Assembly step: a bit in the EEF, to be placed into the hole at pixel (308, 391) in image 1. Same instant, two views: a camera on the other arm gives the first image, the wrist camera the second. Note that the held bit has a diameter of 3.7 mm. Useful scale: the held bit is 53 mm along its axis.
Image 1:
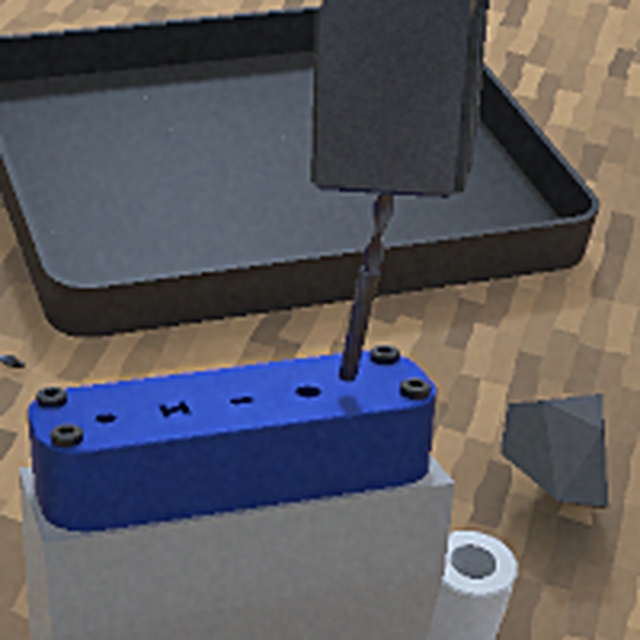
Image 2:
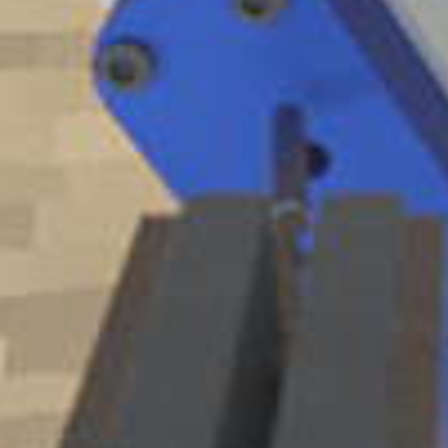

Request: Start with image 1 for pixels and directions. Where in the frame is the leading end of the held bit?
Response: (347, 378)
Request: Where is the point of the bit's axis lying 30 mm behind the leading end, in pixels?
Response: (377, 236)
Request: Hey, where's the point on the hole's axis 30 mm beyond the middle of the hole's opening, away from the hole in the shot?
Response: (313, 239)
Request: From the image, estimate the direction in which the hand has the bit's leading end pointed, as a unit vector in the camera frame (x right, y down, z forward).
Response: [-0.09, 0.69, 0.71]
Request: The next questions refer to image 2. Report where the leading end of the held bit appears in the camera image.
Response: (287, 117)
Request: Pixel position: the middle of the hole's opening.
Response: (307, 160)
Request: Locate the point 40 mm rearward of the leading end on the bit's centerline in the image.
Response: (291, 319)
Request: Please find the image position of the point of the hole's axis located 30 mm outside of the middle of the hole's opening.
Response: (269, 349)
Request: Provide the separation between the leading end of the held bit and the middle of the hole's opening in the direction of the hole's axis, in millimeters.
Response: 3.0 mm
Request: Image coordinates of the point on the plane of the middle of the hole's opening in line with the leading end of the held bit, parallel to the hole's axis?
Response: (291, 102)
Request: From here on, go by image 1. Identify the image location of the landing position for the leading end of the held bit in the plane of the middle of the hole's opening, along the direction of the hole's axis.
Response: (346, 392)
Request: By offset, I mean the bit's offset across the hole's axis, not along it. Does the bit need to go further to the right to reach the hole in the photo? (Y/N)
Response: N
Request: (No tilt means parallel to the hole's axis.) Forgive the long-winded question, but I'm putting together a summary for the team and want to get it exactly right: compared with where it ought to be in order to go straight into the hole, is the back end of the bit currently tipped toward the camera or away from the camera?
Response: Toward
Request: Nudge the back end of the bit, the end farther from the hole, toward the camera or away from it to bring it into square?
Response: Away from it
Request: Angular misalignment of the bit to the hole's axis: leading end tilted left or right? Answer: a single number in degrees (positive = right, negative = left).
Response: -7
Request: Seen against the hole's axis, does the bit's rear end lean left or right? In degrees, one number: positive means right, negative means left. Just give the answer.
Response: 7
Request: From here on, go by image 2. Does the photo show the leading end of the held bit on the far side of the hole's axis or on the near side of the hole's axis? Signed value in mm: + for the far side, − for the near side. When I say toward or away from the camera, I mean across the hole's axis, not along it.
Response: -6.7
